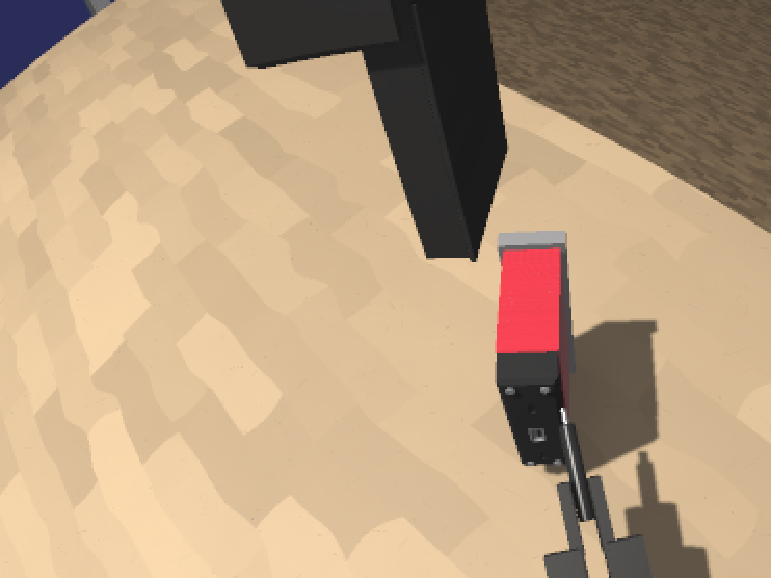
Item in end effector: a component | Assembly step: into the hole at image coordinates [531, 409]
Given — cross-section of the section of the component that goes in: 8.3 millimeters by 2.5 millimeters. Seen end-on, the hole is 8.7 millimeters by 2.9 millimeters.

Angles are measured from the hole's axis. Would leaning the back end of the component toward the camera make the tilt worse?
No

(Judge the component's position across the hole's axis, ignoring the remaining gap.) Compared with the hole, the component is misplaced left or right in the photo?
Right

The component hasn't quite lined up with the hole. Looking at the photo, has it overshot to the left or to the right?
It has overshot to the right.

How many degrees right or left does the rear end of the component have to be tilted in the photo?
12° left.
